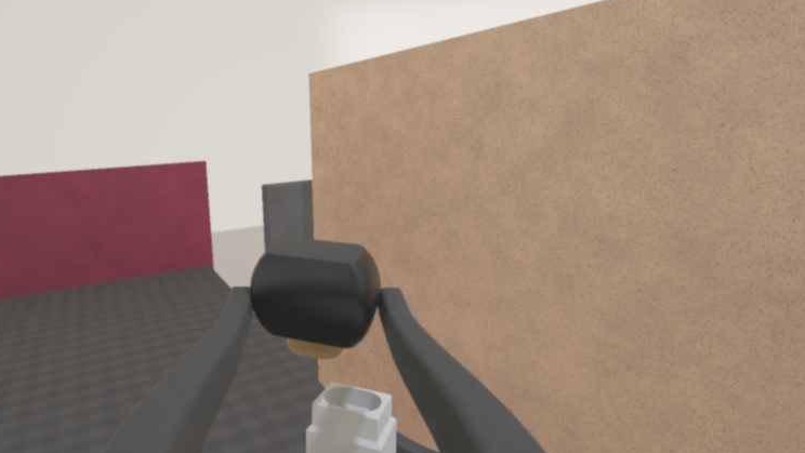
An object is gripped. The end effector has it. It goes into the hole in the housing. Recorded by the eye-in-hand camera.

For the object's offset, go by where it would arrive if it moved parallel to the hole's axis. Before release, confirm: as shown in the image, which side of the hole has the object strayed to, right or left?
Left
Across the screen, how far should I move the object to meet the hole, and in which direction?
12.8 mm to the right
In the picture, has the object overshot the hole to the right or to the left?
It has overshot to the left.
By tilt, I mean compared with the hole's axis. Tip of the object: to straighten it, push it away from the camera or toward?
Toward
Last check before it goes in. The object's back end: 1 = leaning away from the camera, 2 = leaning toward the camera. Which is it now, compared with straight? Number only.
2
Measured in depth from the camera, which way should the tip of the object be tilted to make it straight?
Toward the camera
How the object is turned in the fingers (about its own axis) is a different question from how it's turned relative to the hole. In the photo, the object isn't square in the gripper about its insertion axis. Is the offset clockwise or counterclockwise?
Clockwise
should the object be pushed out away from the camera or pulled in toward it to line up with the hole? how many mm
pushed out away from the camera, 4.8 mm
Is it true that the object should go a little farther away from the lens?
Yes
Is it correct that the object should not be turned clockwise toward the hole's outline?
No
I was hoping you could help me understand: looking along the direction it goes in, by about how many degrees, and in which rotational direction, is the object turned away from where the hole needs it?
7° counterclockwise
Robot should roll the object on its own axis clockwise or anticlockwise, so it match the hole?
clockwise
